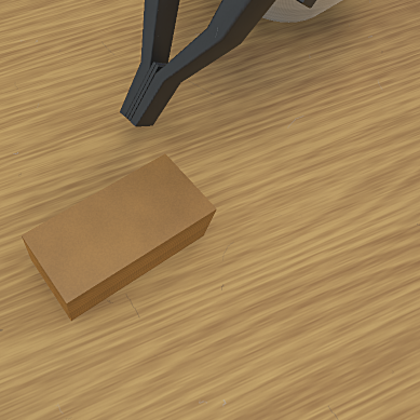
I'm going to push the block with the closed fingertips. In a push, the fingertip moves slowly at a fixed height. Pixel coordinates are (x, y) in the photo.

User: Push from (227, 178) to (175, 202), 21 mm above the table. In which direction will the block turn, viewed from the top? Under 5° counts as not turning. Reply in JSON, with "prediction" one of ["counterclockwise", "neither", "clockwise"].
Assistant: {"prediction": "neither"}
